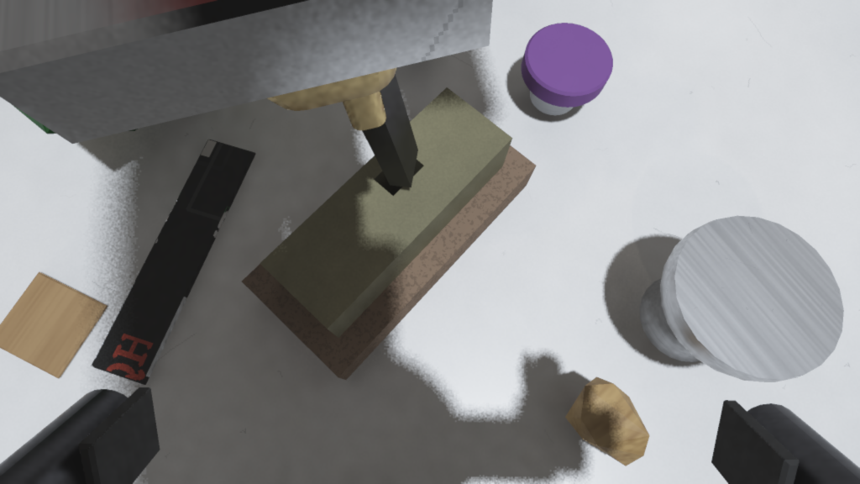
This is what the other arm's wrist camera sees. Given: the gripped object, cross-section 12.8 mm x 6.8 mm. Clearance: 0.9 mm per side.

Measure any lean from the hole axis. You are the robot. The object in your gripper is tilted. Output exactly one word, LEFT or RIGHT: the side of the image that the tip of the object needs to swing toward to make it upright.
LEFT

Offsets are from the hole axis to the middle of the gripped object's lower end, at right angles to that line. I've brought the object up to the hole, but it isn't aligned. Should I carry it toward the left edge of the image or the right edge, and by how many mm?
The left edge, 1.7 mm

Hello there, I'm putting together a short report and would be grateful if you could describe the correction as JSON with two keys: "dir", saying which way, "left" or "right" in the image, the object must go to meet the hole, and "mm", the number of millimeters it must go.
{"dir": "left", "mm": 1.7}

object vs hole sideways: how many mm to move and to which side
1.7 mm, left

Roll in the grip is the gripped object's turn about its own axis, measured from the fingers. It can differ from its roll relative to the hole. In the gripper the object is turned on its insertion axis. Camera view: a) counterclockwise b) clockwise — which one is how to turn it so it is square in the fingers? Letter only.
a

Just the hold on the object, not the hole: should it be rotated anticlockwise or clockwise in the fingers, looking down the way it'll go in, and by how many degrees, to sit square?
Anticlockwise, 23°

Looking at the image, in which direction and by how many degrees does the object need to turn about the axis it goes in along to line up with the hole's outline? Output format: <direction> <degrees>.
clockwise 33

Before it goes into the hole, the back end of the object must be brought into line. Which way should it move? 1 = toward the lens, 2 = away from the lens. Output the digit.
2

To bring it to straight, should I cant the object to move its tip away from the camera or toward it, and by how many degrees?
Tip toward the camera, 3°
